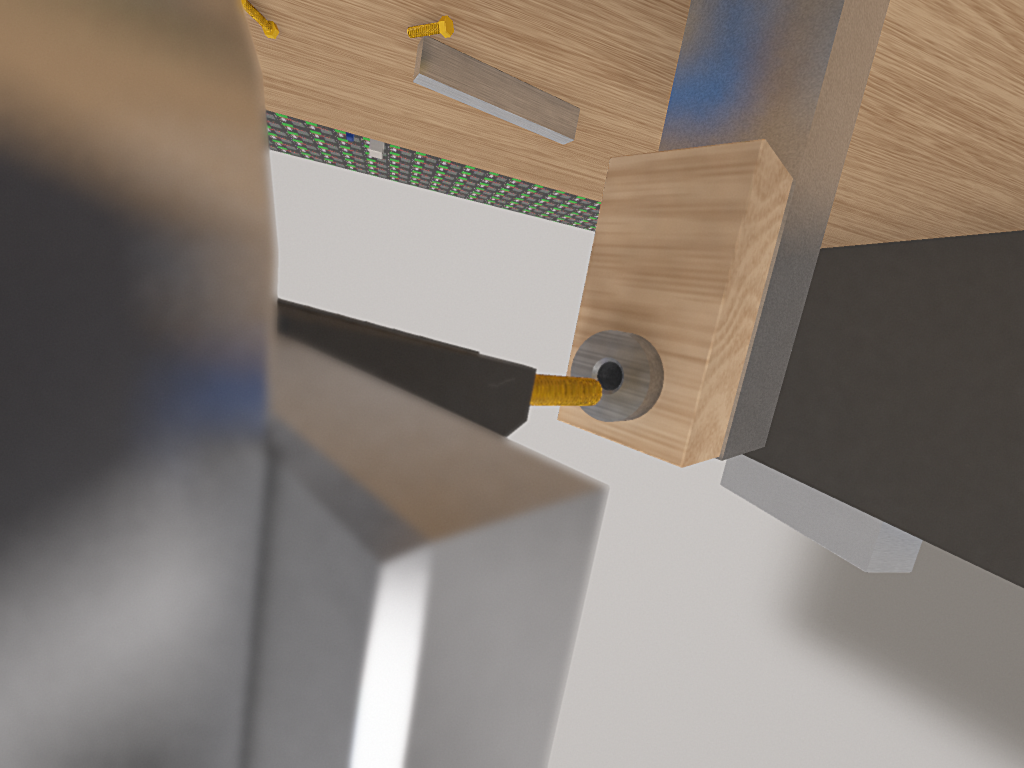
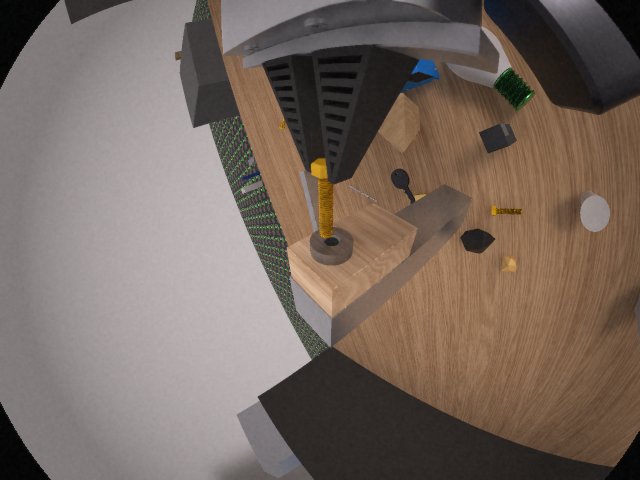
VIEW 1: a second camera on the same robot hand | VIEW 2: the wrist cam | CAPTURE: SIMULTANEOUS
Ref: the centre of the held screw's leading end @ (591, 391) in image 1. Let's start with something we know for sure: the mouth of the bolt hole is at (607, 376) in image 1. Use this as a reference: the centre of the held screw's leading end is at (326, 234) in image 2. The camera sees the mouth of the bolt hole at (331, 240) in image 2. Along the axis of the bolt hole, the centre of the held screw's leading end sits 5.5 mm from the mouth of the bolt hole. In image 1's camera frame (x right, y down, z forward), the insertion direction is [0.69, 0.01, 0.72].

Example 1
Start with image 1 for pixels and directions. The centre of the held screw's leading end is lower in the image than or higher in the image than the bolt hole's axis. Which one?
lower

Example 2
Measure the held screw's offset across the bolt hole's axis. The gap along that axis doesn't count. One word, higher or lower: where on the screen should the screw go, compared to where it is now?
higher

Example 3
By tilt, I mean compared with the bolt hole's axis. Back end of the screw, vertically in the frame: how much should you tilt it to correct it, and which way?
2°, down

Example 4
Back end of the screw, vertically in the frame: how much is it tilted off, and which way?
2°, up
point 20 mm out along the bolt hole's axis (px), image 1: (549, 373)
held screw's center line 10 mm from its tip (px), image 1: (561, 390)
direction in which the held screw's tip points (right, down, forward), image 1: [0.70, 0.04, 0.71]
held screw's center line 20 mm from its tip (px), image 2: (326, 193)
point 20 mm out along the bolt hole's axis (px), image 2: (332, 202)
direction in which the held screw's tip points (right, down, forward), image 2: [0.00, 0.77, 0.64]
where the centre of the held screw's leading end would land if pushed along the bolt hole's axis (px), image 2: (326, 243)
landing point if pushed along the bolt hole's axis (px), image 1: (605, 391)
